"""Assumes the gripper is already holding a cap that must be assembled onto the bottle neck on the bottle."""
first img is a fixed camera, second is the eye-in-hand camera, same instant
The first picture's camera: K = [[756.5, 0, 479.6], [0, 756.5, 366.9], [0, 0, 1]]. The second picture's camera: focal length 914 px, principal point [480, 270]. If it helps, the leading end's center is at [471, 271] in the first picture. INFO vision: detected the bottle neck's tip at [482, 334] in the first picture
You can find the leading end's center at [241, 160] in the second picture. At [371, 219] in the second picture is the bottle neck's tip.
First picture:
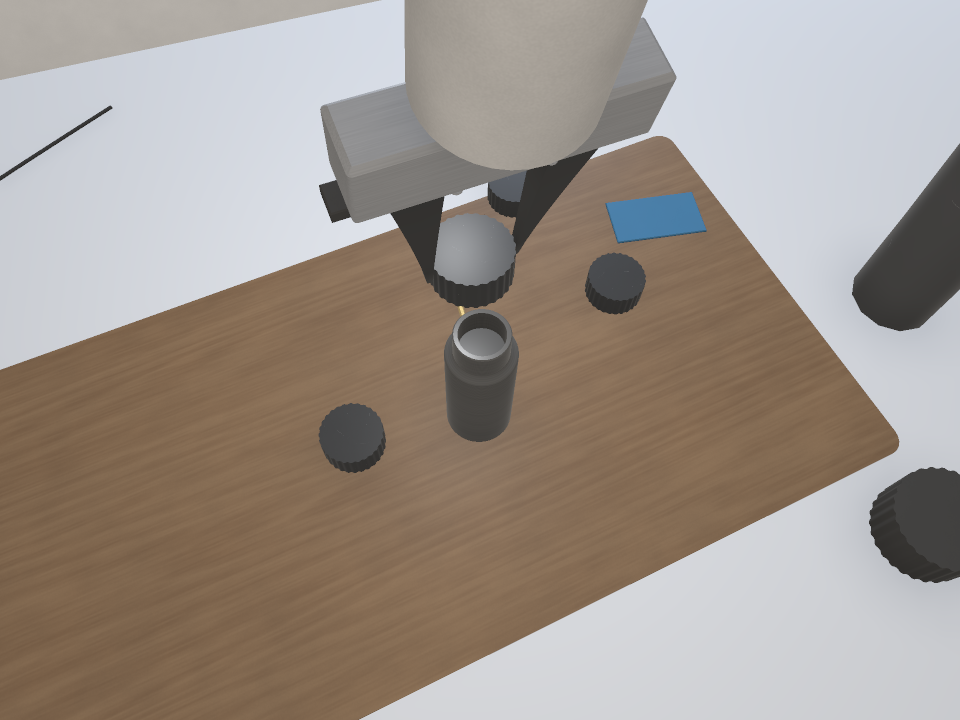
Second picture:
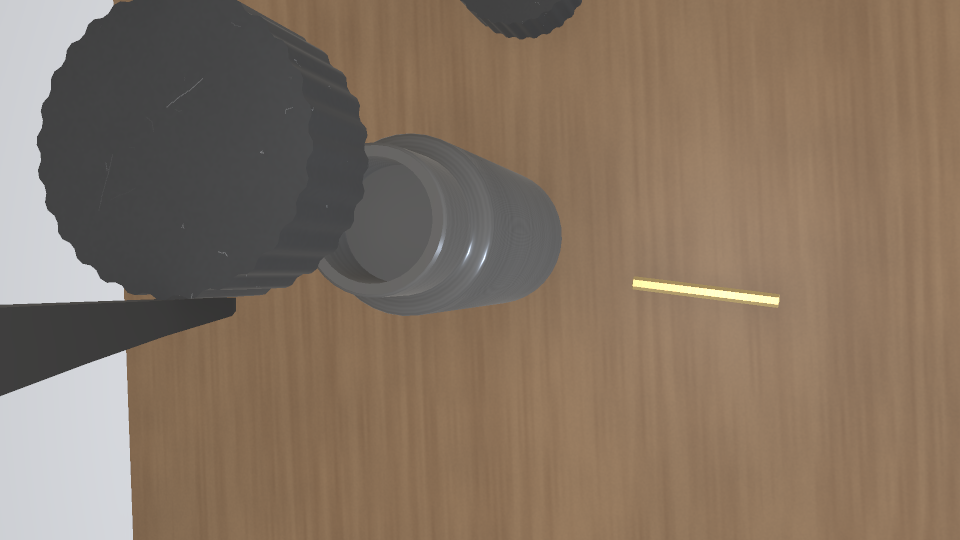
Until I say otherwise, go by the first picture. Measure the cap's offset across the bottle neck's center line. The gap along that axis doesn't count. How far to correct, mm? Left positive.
-6 mm

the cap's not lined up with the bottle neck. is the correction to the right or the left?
to the right

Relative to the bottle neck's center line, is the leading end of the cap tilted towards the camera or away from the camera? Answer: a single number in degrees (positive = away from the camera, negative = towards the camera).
-1

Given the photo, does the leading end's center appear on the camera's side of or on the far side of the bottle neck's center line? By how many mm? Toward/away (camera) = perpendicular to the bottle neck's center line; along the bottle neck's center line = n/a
0 mm
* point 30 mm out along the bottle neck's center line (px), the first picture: [483, 303]
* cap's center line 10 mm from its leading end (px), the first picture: [471, 258]
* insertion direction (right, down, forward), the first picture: [-0.02, 0.46, 0.89]
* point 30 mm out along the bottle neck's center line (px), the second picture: [303, 210]
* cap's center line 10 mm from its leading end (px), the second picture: [202, 151]
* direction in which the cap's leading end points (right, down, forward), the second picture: [0.26, 0.00, 0.97]
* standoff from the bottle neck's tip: 55 mm
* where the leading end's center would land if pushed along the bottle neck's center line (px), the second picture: [385, 192]
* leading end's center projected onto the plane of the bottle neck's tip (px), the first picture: [470, 333]

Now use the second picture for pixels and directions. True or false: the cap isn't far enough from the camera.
True

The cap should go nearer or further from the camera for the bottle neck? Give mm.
Further, 2 mm.
